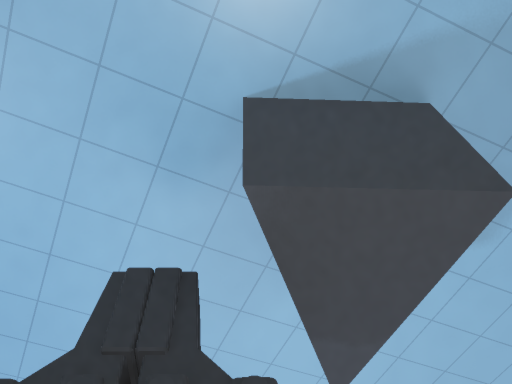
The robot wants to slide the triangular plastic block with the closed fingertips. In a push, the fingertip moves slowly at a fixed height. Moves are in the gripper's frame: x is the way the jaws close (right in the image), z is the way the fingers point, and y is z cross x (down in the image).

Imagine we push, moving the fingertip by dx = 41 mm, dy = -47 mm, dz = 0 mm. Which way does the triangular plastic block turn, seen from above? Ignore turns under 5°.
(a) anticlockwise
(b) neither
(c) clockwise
c
